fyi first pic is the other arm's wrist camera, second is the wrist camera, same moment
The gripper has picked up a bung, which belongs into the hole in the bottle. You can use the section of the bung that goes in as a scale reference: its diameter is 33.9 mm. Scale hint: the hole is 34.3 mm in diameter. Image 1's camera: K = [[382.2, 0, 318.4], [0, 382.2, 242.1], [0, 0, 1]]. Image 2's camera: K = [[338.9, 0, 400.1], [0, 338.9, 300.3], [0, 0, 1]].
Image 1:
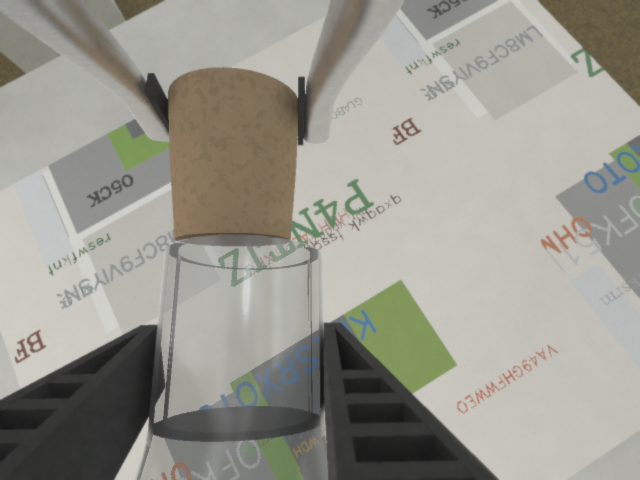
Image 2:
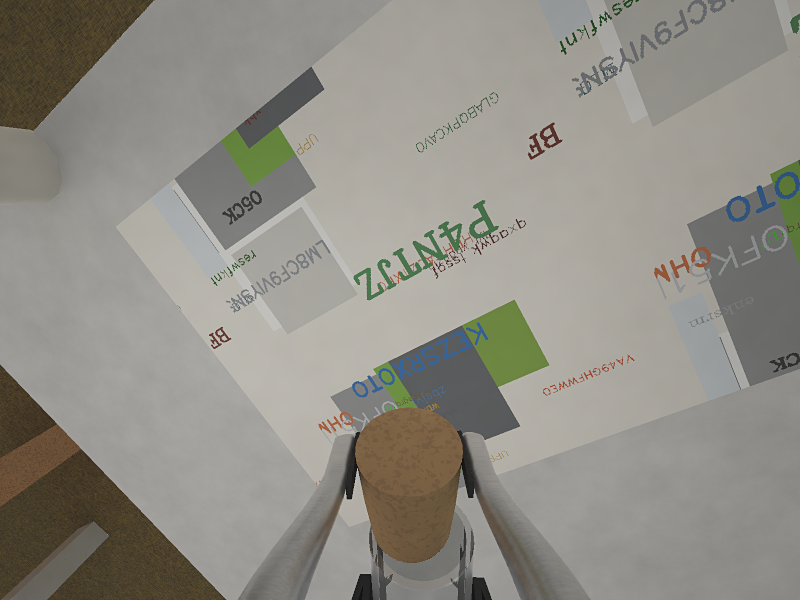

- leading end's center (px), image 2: (411, 518)
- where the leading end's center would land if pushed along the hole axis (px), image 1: (233, 257)
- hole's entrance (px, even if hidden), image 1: (246, 255)
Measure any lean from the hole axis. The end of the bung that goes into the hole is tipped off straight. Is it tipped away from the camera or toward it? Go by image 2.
away
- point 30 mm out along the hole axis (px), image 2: (420, 469)
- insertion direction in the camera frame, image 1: [0.01, 0.96, -0.26]
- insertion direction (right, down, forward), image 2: [0.02, 0.96, 0.29]
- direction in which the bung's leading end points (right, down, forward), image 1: [0.01, 0.99, -0.11]
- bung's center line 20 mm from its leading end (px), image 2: (410, 484)
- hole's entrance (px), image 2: (421, 532)
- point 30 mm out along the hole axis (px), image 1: (250, 152)
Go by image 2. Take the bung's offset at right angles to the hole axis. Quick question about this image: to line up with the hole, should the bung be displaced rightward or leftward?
It should be displaced rightward.
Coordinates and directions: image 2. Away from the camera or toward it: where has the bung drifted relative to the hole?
Away from it
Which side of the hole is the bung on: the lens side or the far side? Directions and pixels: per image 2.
the far side
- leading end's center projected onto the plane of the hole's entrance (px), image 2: (411, 527)
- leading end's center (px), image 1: (234, 240)
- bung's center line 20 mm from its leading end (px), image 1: (235, 169)
